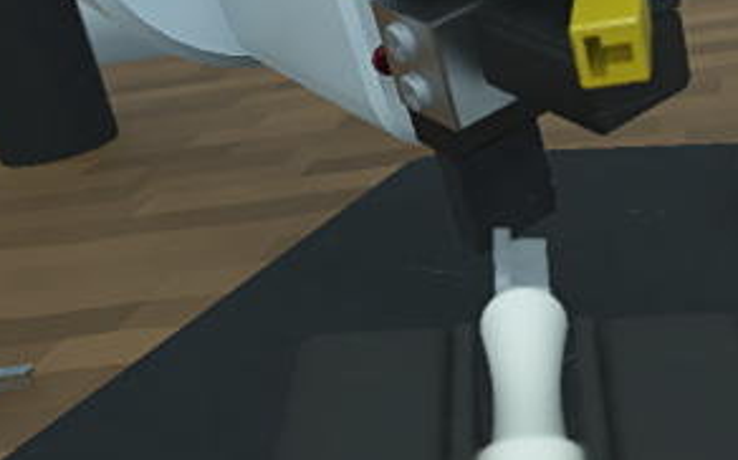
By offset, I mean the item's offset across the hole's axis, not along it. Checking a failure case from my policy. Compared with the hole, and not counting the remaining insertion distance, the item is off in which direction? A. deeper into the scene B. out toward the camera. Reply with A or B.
A
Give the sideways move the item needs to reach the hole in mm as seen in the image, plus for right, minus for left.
+6.6 mm
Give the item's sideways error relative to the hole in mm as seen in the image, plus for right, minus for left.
-6.6 mm
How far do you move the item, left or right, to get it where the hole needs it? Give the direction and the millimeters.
6.6 mm right
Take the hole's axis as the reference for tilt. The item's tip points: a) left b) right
a
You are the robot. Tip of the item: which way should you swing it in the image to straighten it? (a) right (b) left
a
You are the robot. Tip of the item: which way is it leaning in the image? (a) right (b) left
b
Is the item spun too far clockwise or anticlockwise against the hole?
clockwise
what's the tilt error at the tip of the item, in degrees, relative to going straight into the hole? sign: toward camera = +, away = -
-2.1°
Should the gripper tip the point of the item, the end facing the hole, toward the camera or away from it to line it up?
Toward the camera
